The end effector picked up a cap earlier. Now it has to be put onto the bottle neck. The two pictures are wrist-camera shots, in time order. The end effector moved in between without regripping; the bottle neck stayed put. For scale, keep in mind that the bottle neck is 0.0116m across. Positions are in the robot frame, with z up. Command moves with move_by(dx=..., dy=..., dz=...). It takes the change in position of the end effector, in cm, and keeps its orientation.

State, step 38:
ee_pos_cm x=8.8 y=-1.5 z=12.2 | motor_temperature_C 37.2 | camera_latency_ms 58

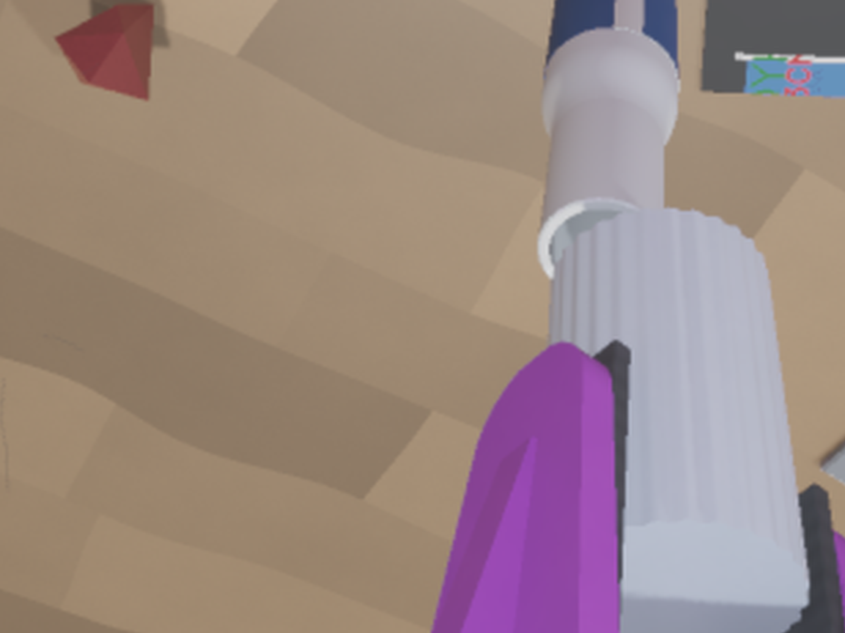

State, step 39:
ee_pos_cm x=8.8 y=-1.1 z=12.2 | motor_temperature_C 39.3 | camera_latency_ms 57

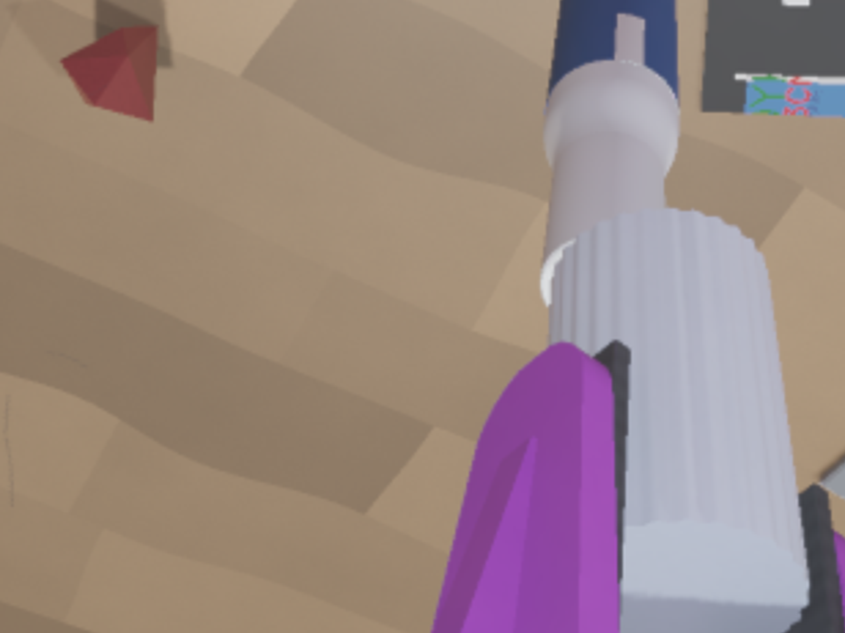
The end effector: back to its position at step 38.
move_by(dx=0.0, dy=-0.4, dz=0.0)
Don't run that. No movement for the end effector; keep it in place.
move_by(dx=0.0, dy=0.0, dz=0.0)
